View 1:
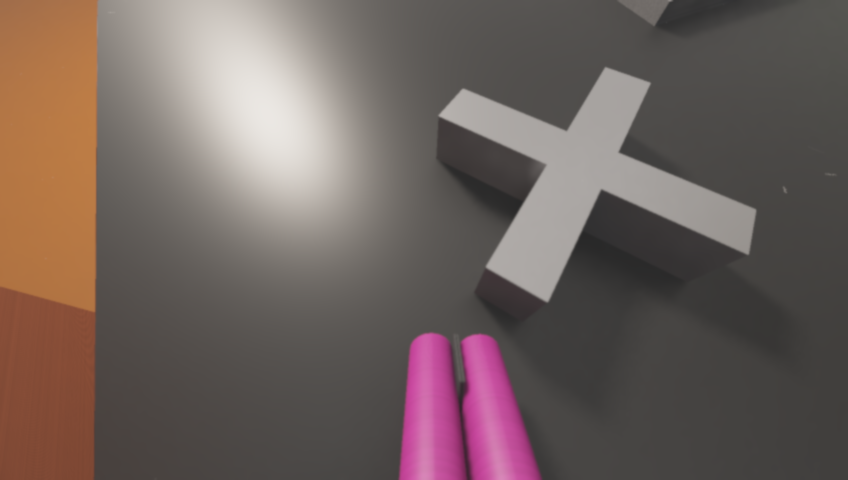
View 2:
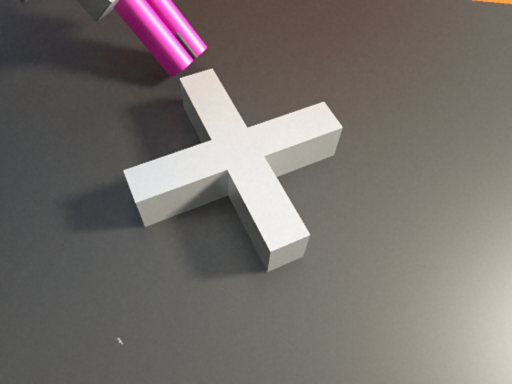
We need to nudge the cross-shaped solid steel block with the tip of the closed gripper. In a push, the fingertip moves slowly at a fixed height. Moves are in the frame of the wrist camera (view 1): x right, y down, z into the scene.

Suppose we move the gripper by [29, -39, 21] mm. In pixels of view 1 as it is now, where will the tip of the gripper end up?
[523, 242]

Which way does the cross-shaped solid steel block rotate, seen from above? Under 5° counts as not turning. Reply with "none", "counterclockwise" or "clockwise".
none

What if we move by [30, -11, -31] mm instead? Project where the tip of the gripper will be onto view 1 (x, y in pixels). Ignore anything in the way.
[602, 369]

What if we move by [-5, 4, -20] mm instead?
[441, 409]

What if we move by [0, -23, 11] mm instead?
[451, 286]
